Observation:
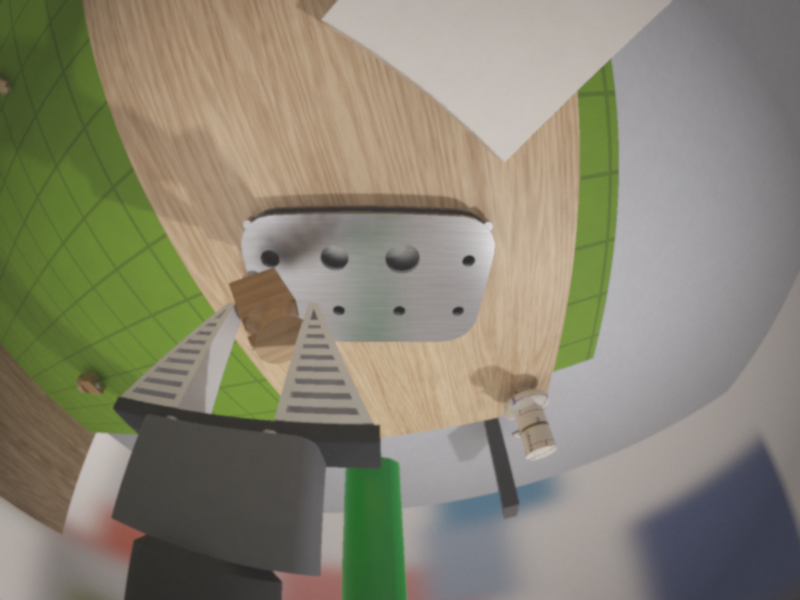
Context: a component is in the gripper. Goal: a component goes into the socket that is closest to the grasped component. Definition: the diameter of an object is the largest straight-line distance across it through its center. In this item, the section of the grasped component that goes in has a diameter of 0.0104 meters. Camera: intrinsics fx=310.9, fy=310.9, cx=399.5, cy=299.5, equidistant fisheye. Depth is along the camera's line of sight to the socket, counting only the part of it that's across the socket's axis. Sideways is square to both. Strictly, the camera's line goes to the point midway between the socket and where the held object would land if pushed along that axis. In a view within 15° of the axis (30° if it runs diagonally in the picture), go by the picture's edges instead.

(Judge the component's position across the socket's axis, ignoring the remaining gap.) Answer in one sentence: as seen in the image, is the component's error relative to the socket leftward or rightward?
Its error is leftward.
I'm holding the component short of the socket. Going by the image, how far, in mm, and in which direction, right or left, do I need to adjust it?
4 mm, right
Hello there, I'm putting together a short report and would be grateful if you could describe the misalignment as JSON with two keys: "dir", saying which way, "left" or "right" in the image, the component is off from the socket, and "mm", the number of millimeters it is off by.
{"dir": "left", "mm": 4}
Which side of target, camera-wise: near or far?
Far.
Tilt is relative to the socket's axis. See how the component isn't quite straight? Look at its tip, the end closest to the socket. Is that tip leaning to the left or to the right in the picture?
Left
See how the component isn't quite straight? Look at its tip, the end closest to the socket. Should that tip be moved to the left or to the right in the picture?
Right
